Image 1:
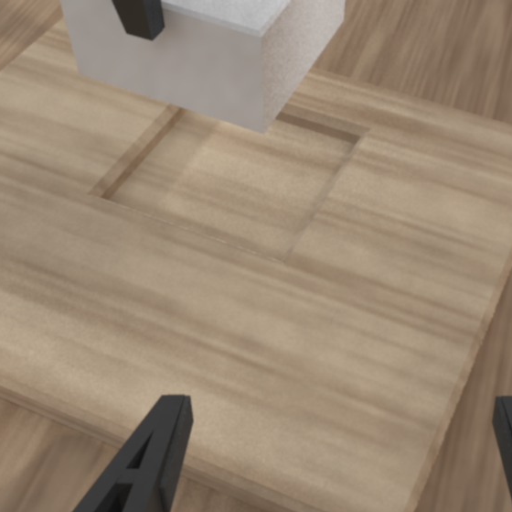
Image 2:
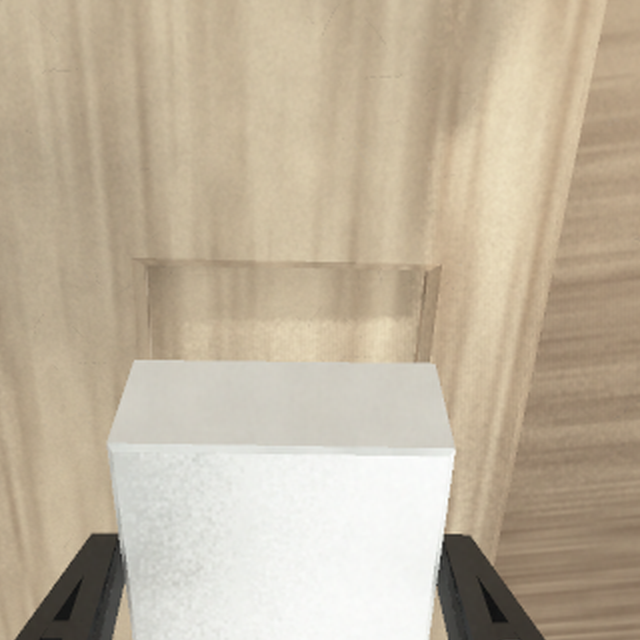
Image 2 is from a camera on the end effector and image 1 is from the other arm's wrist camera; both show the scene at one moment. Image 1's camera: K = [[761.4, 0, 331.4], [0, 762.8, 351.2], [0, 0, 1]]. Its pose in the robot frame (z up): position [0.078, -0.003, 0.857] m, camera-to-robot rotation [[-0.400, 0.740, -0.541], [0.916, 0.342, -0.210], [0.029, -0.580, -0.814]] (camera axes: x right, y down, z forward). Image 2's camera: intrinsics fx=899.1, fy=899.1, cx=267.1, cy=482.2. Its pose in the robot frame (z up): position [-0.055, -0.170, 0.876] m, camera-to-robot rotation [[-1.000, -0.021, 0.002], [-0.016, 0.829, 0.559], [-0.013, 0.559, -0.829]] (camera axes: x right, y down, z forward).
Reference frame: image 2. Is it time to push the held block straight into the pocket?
Yes. It's lined up and straight, so push it straight in.
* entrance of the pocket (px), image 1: [235, 159]
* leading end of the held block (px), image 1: [217, 49]
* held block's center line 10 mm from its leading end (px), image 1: [214, 8]
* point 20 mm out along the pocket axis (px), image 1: [229, 94]
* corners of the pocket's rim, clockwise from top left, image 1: [198, 80], [361, 130], [280, 255], [98, 191]
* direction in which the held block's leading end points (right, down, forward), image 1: [-0.05, 0.55, 0.83]
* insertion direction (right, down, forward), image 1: [-0.03, 0.58, 0.81]
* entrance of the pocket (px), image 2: [282, 398]
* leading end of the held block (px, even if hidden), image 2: [283, 480]
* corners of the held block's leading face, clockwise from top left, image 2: [140, 362], [428, 365], [404, 581], [162, 576]
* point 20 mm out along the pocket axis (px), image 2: [282, 453]
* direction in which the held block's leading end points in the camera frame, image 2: [0.04, -0.59, 0.81]
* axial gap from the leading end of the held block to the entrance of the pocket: 31.7 mm
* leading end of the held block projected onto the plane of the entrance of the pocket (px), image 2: [283, 389]
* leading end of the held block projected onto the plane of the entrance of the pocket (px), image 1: [228, 157]
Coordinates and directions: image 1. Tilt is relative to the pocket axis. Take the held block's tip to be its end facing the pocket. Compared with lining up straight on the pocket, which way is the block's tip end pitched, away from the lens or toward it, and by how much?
Away from the lens, 2.2°
